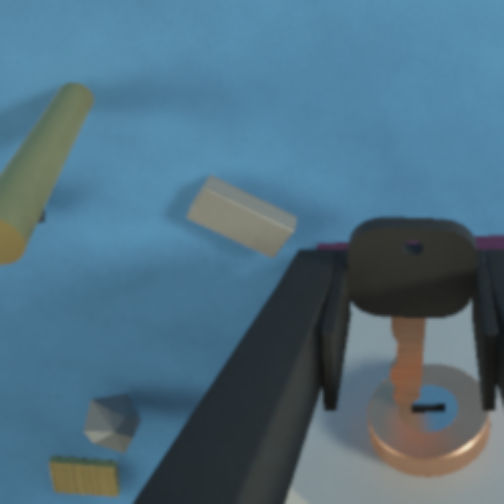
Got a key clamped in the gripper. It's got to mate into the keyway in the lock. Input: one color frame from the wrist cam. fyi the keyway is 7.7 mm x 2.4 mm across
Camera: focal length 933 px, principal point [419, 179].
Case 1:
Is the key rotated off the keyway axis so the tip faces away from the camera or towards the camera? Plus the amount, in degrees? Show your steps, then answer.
If it were straight, the key would be seen about 40° from end-on
It's seen about 36° from end-on
Its back end leans 40 - 36 = 4° towards the camera, so its tip points away from the camera
Final answer: away, 4°

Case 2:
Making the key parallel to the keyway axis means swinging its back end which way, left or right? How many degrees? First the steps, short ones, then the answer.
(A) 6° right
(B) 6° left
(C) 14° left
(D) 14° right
Tip at [403, 401]
50 mm back along its center line: [413, 242]
If it were straight, that would be at [382, 231]
The difference has a component of 28.8 px right
At about 5.2 px/mm, that's 28.8 / 5.2 = 5.5 mm
Its back end leans asin(5.5 / 50) = 6° that way, so its tip points left
Final answer: B

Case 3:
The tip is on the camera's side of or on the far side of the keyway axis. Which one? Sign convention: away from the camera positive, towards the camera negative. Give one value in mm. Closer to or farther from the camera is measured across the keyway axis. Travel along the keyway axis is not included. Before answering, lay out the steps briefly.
Tip at [403, 401], keyway at [428, 408]
Gap along the axis ≈ 0.3 mm
Pushed straight in, it lands at [403, 402]
Its miss has a component of 8.5 px away from the camera
Scale that way ≈ 3.5 px/mm
Offset = 8.5 / 3.5 = 2.4 mm
Final answer: 2.4

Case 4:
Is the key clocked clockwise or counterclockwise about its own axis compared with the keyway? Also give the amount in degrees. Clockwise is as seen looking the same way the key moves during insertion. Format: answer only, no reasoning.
counterclockwise, 1°

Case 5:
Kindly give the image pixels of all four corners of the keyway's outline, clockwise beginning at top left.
[411, 404], [445, 403], [445, 412], [411, 413]

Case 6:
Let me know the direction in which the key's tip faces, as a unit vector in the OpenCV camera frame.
[-0.05, 0.76, 0.64]

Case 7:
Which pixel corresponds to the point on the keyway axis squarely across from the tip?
[428, 407]
